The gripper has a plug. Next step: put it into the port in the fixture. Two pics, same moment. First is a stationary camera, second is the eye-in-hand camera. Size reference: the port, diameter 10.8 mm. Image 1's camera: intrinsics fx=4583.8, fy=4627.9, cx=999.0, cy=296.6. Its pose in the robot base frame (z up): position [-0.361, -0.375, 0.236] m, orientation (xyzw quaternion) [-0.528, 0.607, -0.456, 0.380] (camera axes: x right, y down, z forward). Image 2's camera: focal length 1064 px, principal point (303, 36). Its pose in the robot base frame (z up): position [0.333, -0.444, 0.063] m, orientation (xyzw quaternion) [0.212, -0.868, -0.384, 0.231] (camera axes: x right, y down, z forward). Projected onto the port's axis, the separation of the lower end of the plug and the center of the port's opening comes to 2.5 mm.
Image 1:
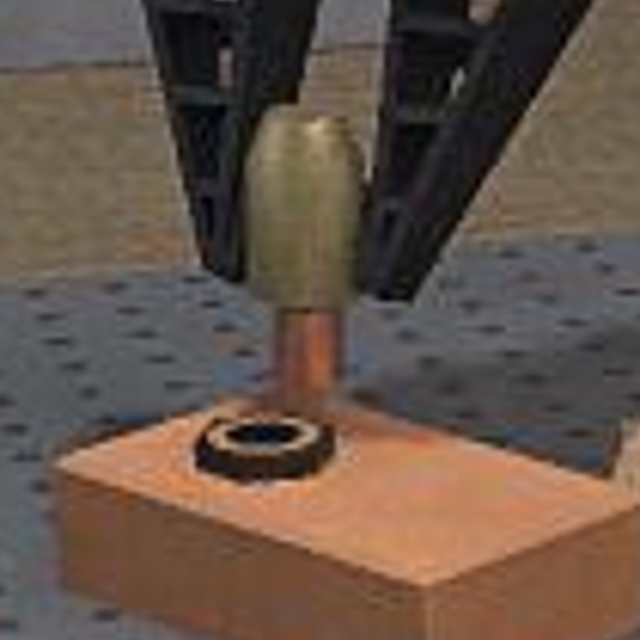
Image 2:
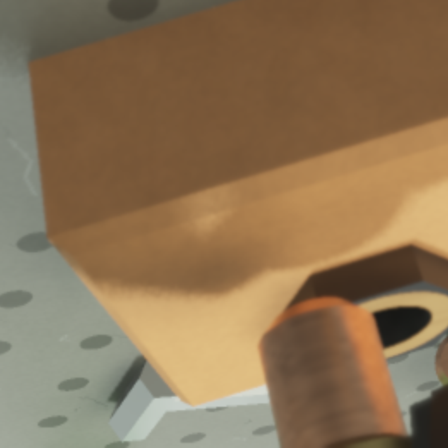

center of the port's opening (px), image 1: (263, 434)
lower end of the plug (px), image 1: (308, 385)
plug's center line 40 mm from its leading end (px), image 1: (304, 113)
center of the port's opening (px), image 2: (380, 330)
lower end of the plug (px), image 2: (311, 317)
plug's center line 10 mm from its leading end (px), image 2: (340, 429)
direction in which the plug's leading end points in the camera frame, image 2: [-0.24, -0.76, 0.61]
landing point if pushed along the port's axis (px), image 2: (304, 291)
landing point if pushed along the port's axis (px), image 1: (308, 402)
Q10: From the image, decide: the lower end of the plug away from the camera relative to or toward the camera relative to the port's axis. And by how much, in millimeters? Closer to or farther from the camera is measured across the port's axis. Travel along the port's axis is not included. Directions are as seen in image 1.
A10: away, 13.8 mm
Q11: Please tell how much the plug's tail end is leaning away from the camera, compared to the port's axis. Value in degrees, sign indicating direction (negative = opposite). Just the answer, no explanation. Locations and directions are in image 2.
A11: -1
